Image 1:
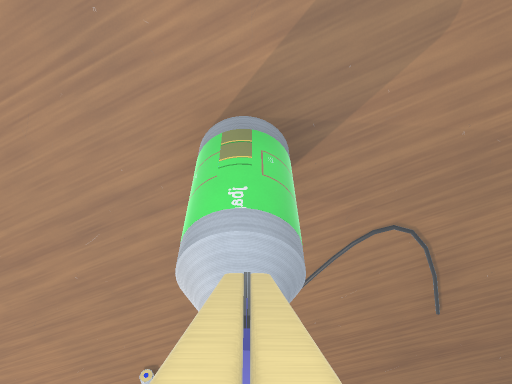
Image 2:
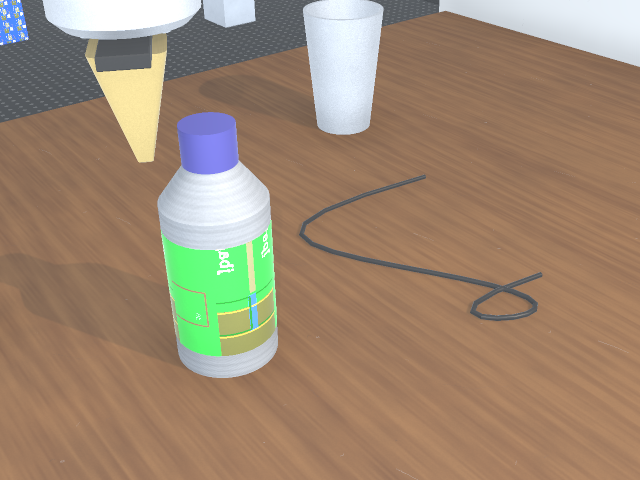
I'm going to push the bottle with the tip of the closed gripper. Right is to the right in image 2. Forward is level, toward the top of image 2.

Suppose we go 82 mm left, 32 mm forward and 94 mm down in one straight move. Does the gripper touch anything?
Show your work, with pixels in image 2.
Path of the gripper's tip: [146, 156] to [36, 281]
Height above the table: 119 mm to 25 mm
Nothing is in the way.
Answer: No.
